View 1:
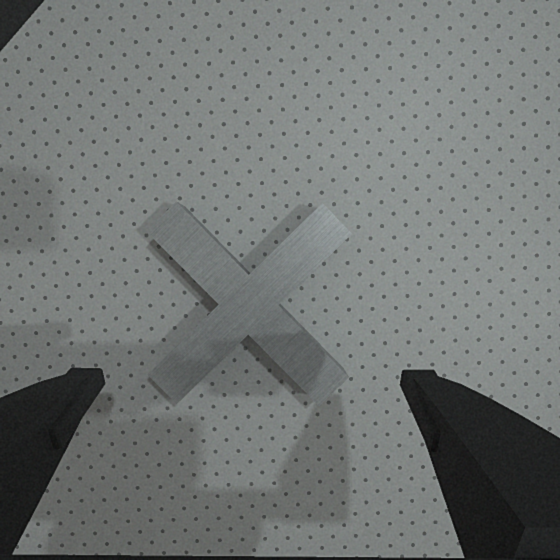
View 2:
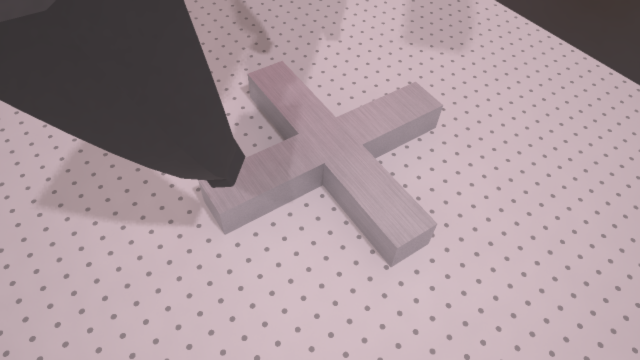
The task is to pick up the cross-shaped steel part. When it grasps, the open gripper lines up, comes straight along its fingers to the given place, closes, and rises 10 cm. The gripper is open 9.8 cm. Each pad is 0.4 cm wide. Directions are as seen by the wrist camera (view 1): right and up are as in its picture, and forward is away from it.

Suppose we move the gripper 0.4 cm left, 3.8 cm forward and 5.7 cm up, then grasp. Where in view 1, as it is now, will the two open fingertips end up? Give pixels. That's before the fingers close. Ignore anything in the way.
[136, 222] and [364, 223]

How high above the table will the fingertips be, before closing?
1.9 cm

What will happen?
The fingers miss it, and close on air.

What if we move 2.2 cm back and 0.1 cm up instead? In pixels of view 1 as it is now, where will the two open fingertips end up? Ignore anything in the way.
[67, 390] and [425, 392]

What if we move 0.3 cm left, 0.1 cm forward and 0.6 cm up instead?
[97, 358] and [391, 359]

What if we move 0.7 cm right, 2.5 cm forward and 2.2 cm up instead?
[151, 305] and [398, 306]

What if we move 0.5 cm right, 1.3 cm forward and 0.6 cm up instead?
[133, 349] and [401, 350]

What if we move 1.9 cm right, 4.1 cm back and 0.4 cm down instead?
[104, 440] and [543, 442]

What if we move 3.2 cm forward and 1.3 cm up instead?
[139, 325] and [375, 326]

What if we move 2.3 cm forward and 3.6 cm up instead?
[131, 270] and [381, 271]
